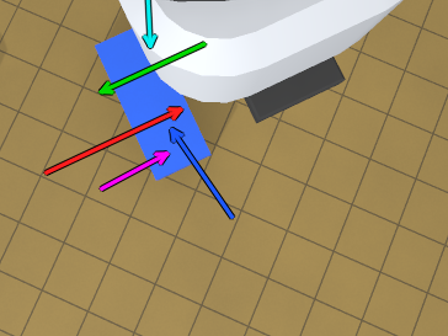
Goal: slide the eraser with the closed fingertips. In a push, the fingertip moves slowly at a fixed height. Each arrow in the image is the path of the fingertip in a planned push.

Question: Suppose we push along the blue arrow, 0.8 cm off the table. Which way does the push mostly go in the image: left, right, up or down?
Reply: up

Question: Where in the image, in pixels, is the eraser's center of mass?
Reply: (153, 101)

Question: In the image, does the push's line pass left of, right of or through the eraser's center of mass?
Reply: Through it

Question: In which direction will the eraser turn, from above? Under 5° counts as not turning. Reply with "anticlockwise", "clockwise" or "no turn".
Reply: no turn
